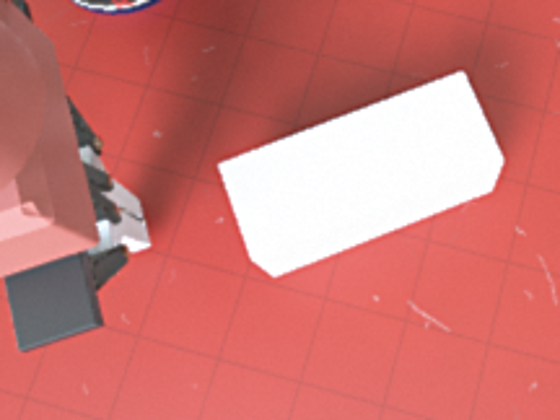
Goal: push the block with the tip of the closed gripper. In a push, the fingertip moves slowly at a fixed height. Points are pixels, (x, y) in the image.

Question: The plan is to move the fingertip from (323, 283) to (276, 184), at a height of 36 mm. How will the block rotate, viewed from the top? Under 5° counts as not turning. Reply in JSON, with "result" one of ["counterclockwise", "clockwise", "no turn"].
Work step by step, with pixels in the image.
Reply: In the image, it goes mostly up.
The center of mass is at (364, 178). Projected to the push's height, it's at (362, 167).
The push's line passes left of the center of mass.
Pushing up, left of the center of mass, turns it clockwise.
Answer: {"result": "clockwise"}
